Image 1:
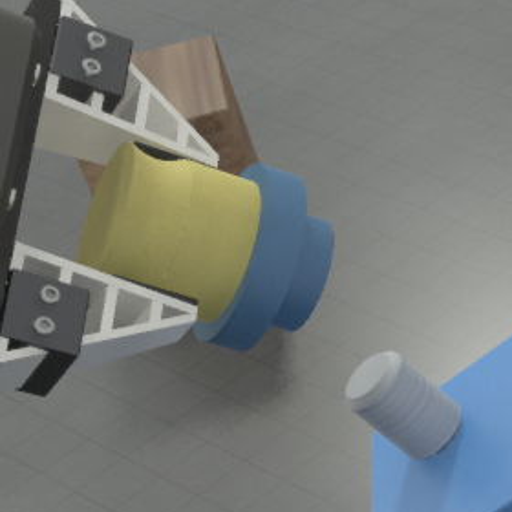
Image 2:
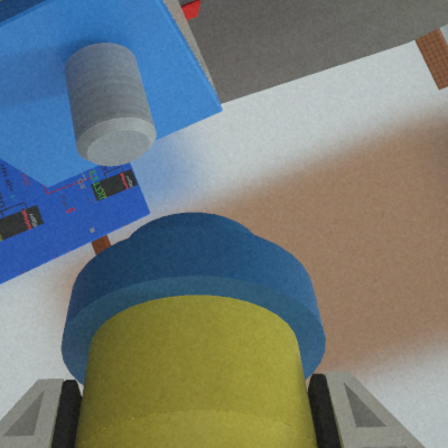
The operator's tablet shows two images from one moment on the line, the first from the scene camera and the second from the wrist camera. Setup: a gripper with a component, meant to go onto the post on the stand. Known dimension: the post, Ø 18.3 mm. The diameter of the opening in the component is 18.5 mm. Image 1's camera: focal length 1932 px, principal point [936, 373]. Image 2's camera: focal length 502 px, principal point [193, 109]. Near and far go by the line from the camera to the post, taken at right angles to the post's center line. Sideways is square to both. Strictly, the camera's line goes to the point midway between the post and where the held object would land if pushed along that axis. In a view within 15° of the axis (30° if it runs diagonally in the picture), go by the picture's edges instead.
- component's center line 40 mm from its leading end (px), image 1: [146, 225]
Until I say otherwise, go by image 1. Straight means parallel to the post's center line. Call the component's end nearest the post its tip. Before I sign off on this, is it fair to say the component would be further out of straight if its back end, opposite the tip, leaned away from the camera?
Yes
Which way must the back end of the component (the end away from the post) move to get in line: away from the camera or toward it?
Toward it
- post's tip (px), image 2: [118, 148]
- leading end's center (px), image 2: [192, 259]
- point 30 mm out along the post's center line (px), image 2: [147, 277]
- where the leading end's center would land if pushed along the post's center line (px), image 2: [161, 147]
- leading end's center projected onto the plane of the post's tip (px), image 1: [387, 343]
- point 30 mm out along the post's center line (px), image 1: [279, 303]
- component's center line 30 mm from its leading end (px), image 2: [195, 419]
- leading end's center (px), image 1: [308, 276]
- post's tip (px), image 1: [367, 375]
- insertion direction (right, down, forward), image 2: [-0.27, -0.78, 0.56]
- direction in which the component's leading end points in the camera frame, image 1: [0.77, 0.27, 0.58]
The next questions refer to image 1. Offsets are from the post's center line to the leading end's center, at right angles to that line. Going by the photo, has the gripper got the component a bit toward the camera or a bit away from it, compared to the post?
A bit away from the camera, 4 mm.
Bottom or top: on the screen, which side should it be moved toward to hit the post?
bottom
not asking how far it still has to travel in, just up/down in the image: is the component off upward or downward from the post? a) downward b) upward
b
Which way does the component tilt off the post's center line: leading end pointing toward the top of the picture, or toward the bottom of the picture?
up
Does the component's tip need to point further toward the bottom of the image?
Yes
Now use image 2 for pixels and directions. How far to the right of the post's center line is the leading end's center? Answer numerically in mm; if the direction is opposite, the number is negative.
+9
